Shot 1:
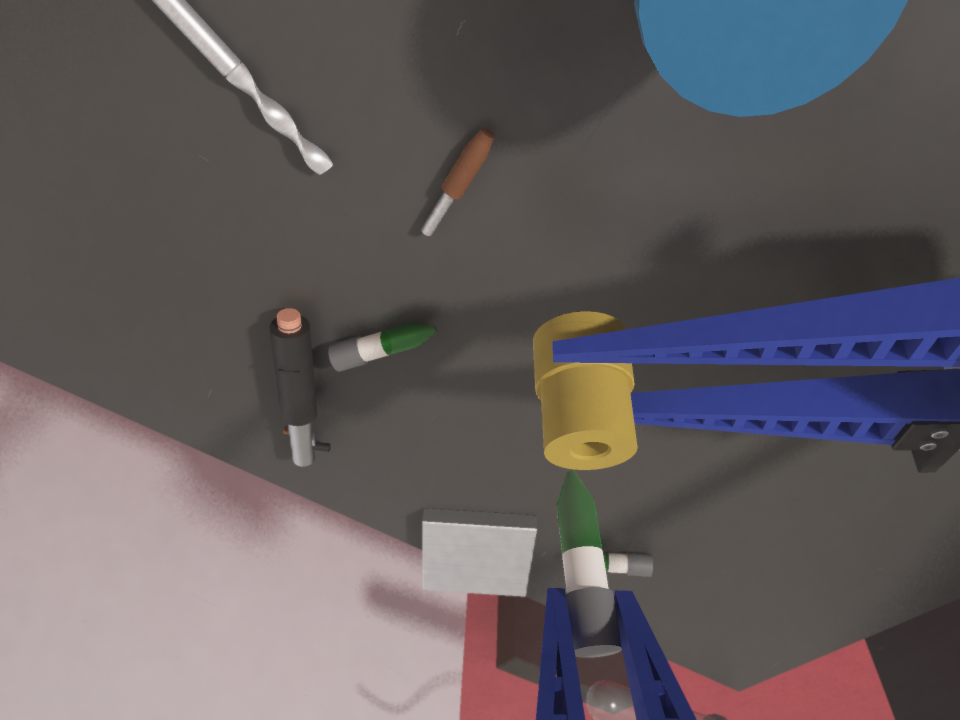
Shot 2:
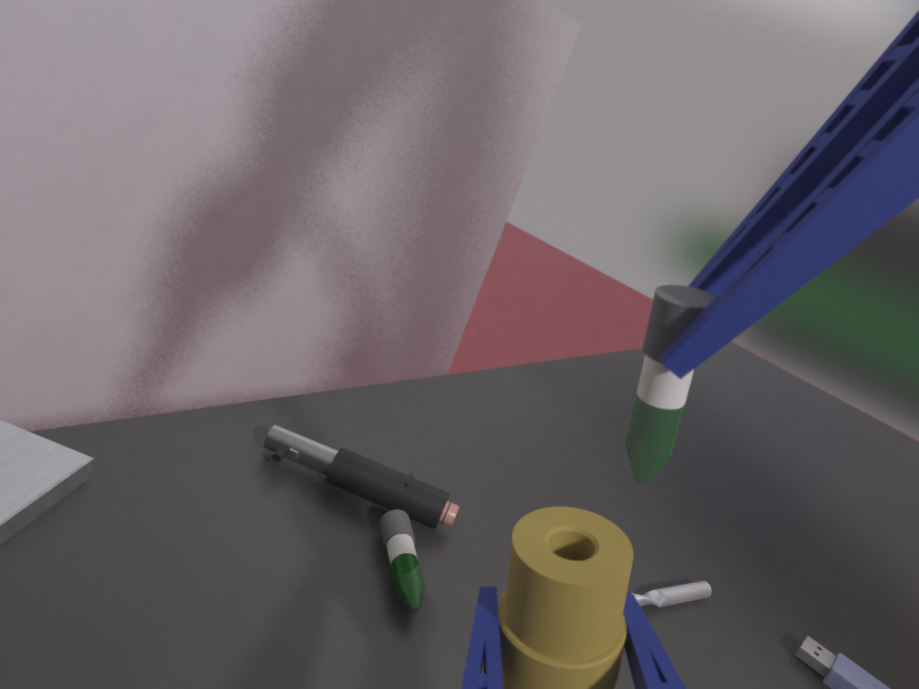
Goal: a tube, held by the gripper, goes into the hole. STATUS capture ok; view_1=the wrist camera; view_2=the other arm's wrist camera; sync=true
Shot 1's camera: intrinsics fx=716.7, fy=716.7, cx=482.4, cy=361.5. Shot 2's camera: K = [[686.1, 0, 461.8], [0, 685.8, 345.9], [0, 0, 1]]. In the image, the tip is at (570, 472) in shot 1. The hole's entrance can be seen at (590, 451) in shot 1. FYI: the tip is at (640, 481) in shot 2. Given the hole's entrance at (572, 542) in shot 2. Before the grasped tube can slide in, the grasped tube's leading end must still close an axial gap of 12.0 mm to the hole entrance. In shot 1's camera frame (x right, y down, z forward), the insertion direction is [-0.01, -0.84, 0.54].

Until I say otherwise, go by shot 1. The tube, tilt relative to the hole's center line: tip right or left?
left
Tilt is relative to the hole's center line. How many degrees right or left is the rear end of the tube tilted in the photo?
3° right.
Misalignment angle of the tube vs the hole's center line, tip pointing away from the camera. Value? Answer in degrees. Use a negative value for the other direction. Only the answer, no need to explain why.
2
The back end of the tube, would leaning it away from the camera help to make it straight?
Yes
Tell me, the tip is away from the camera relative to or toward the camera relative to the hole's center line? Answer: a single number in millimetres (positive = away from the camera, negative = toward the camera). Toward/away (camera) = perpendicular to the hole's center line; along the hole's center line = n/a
-14
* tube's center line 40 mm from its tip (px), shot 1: (594, 642)
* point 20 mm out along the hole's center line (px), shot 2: (584, 460)
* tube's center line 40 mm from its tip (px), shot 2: (683, 305)
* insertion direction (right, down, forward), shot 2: [-0.06, 0.92, 0.38]
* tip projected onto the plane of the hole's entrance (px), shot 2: (631, 528)
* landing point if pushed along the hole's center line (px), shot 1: (567, 429)
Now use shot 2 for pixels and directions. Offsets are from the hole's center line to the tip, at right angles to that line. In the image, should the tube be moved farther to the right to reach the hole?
No
